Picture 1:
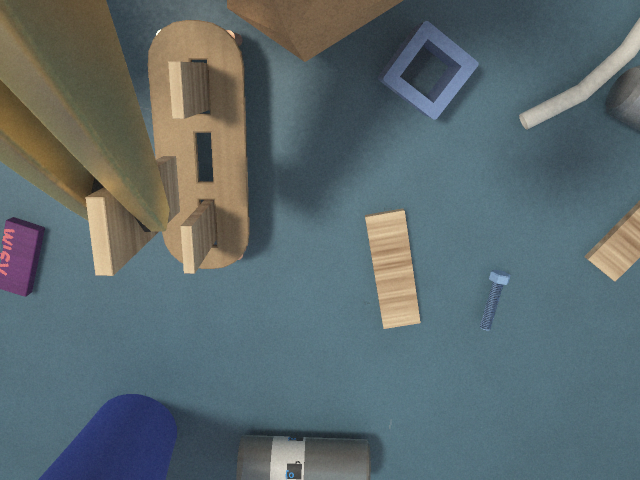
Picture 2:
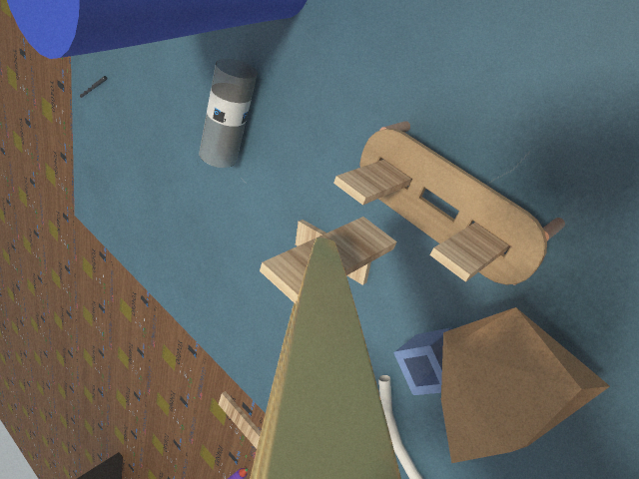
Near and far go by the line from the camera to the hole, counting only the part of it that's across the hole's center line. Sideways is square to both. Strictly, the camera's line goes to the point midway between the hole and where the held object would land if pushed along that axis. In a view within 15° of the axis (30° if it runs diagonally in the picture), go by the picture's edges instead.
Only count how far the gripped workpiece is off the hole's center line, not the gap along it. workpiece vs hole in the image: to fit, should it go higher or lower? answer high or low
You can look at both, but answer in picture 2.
low
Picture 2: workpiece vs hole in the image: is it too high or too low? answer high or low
high
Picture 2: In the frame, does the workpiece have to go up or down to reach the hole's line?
It has to go down in the frame.
